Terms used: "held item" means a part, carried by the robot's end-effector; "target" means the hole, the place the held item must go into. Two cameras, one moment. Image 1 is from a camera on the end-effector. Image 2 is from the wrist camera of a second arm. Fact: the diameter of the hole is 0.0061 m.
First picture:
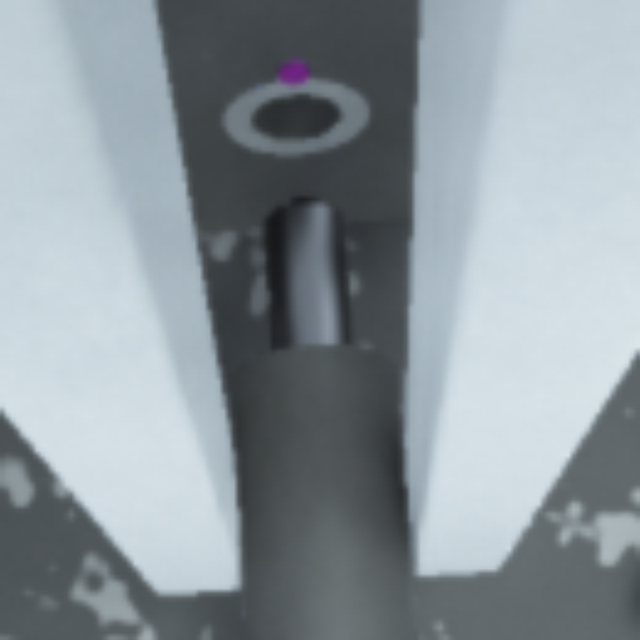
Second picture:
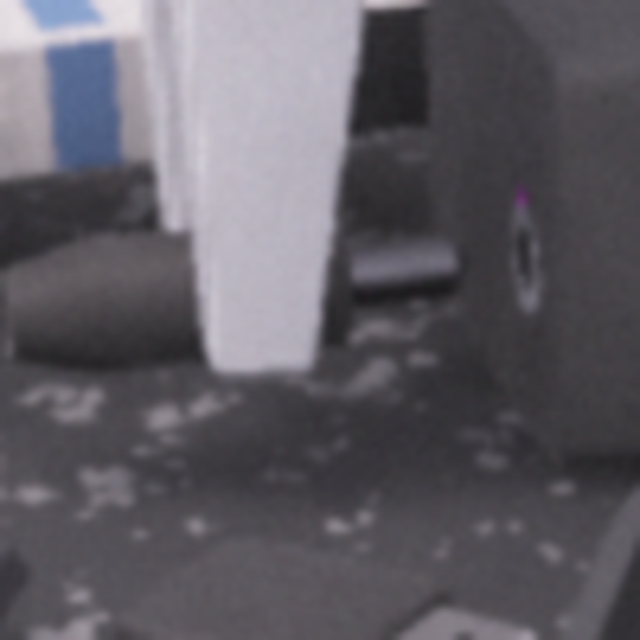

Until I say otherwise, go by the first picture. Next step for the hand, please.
It's lined up and straight, so slide it straight in.
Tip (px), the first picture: (302, 209)
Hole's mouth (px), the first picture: (296, 117)
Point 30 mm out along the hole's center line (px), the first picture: (327, 572)
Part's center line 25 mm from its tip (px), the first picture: (328, 588)
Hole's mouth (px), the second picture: (525, 259)
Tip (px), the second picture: (459, 265)
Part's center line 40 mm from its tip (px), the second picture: (9, 316)
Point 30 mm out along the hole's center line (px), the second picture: (192, 297)
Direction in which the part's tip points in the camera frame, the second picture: [0.97, -0.14, 0.19]
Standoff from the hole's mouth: 6.1 mm
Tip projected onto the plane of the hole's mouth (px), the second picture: (525, 257)
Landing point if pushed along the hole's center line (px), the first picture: (296, 116)
